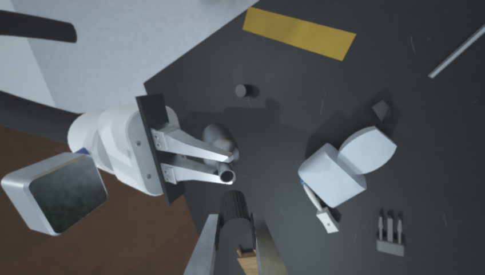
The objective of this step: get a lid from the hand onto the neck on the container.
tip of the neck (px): (227, 176)
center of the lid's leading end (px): (232, 199)
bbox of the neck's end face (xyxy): [219, 169, 235, 183]
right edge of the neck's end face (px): (235, 174)
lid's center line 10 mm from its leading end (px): (234, 213)
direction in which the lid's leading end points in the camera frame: [-0.18, -0.48, 0.86]
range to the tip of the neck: 13.0 cm
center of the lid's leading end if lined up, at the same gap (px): (232, 195)
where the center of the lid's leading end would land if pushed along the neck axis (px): (227, 180)
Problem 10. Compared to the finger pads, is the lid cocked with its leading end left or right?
left
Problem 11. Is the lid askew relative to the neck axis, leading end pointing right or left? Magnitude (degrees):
4° right
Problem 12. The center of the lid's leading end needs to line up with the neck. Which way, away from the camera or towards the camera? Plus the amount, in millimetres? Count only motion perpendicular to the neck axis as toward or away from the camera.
3.1 mm towards
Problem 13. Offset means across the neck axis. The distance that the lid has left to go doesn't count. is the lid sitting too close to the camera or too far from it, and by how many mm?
too far from the camera, 3.1 mm
